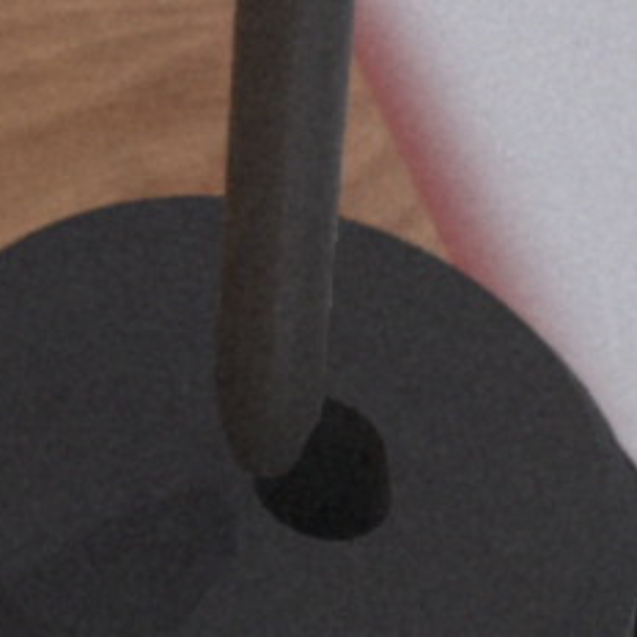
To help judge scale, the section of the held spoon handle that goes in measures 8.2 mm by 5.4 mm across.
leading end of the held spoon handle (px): x=263, y=439
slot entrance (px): x=319, y=461
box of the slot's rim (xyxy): [251, 394, 391, 540]
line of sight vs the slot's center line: 48.1°
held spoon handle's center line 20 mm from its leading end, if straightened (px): x=282, y=89
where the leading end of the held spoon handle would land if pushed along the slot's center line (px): x=260, y=485
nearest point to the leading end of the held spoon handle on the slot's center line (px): x=322, y=416
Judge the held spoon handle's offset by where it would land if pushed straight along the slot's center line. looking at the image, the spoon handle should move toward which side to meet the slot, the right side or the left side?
the right side
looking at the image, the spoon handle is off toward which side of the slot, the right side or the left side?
the left side
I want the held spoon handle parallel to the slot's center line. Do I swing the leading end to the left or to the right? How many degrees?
right, 0.7°
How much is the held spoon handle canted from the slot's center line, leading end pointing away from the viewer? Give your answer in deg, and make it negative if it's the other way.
+2.0
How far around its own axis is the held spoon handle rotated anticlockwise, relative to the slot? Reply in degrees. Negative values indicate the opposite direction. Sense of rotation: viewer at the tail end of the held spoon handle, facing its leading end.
0.0
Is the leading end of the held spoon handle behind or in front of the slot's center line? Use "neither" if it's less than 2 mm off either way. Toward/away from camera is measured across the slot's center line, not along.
in front
